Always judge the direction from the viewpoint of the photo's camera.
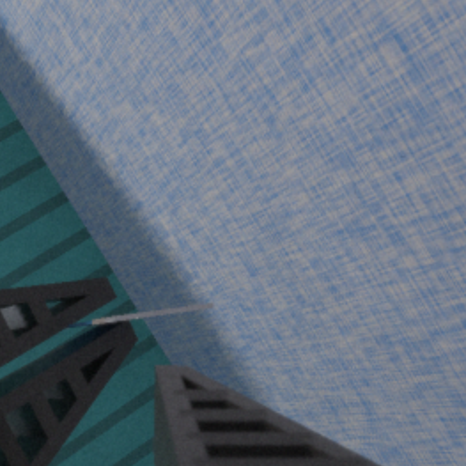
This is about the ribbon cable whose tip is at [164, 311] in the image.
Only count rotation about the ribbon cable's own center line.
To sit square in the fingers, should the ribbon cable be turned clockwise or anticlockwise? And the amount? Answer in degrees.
20° anticlockwise
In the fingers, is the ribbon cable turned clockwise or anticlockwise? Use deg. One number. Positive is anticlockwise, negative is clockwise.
-20
